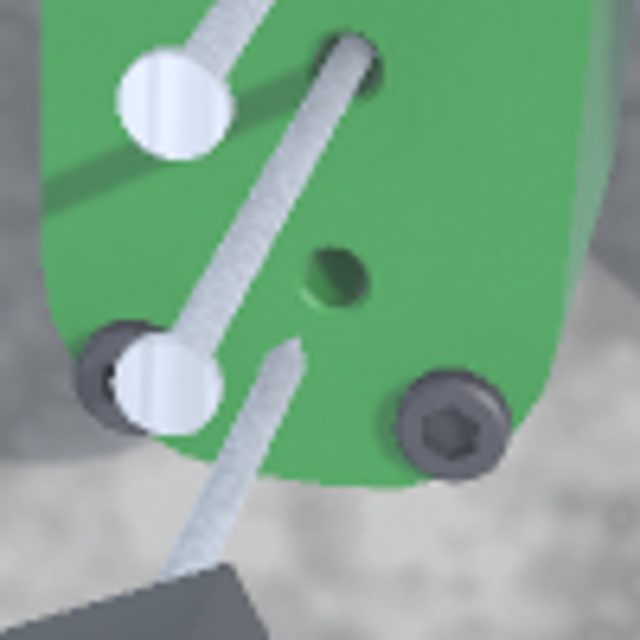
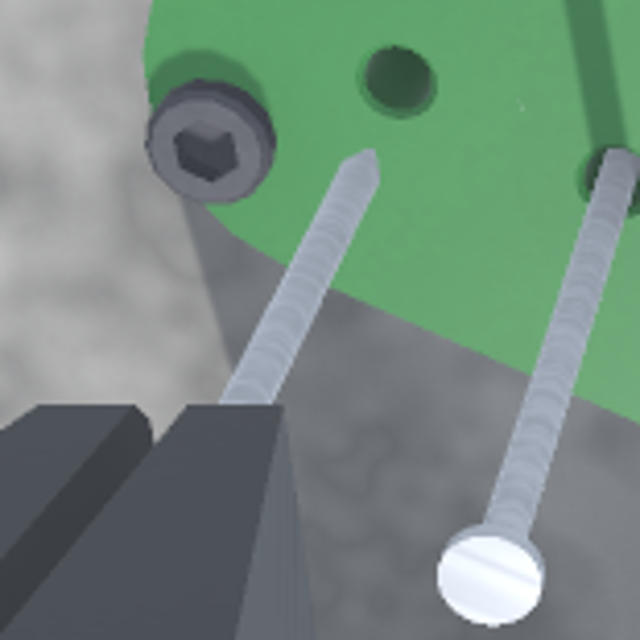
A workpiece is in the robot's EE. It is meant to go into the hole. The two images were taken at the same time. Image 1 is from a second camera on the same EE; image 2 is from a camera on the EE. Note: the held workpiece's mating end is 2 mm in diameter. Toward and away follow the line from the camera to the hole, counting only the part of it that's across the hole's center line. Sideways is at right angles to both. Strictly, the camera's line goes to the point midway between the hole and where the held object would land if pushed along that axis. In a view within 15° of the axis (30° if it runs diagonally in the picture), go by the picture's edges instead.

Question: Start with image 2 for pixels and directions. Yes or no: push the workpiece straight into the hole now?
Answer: Yes. It's lined up and straight, so push it straight in.
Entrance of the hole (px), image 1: [333, 280]
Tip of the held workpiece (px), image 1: [296, 339]
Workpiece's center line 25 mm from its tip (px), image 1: [192, 558]
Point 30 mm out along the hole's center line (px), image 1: [216, 523]
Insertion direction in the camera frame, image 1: [0.00, -0.52, 0.85]
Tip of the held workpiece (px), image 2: [371, 150]
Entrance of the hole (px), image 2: [397, 80]
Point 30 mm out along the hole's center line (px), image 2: [270, 335]
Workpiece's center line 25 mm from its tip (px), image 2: [257, 379]
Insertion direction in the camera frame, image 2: [0.00, -0.52, 0.86]
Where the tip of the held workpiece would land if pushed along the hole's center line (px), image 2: [406, 80]
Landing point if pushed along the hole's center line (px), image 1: [329, 273]
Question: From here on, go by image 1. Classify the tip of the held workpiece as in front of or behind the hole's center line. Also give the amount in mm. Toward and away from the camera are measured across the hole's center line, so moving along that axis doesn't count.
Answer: In front, 0.3 mm
